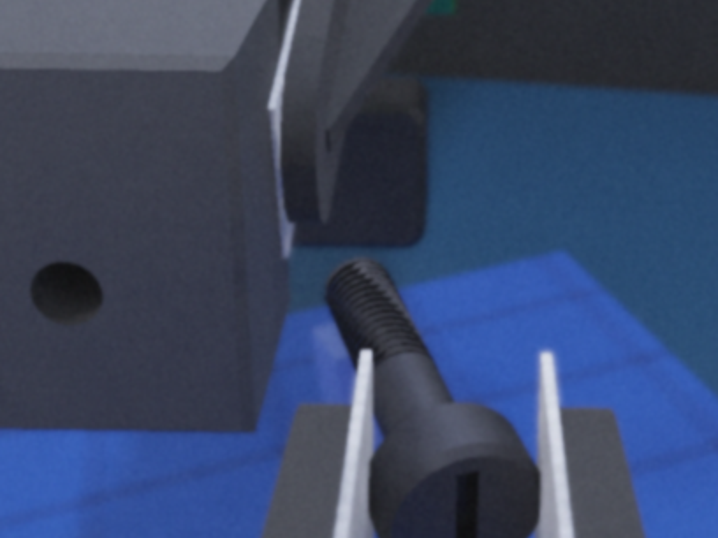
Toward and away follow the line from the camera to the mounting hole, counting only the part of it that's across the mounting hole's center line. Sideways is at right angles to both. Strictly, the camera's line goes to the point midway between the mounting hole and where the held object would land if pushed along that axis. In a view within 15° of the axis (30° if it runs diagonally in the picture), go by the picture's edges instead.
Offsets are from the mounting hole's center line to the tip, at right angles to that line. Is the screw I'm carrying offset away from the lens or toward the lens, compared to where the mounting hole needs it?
It's offset toward the lens.
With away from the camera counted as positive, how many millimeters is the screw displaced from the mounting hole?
-11 mm
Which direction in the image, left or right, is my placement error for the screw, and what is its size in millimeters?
Right, 23 mm
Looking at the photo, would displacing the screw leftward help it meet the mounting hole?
Yes
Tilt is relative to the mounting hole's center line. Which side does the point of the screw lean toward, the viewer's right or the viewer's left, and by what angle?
The viewer's left, 18°
